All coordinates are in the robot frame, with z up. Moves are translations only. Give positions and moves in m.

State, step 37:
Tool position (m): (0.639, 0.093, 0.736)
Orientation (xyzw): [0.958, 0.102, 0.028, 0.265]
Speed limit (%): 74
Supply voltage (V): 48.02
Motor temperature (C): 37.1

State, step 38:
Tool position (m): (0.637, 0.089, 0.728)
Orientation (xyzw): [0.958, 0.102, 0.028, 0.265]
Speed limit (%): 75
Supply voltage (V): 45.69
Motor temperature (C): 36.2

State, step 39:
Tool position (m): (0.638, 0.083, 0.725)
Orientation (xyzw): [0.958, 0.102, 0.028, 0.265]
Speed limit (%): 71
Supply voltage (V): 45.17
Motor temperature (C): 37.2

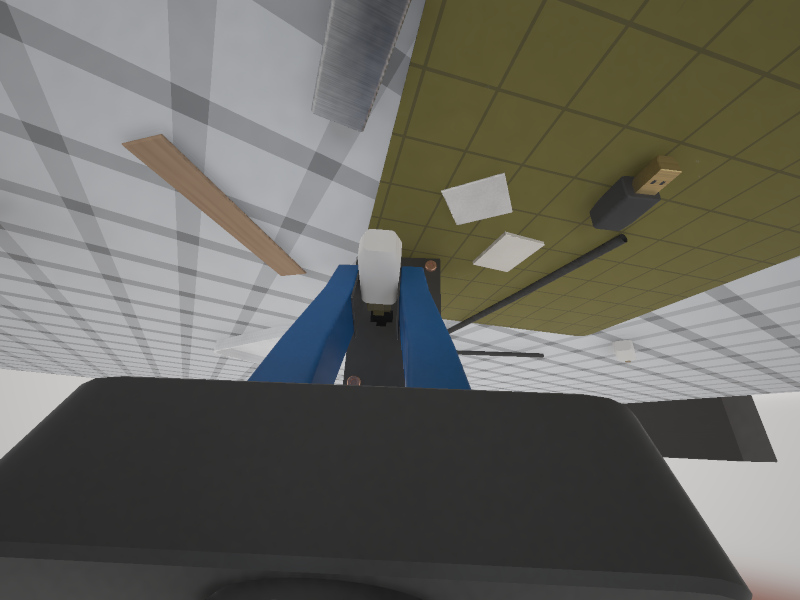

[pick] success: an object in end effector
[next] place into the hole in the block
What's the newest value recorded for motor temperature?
37.2 C
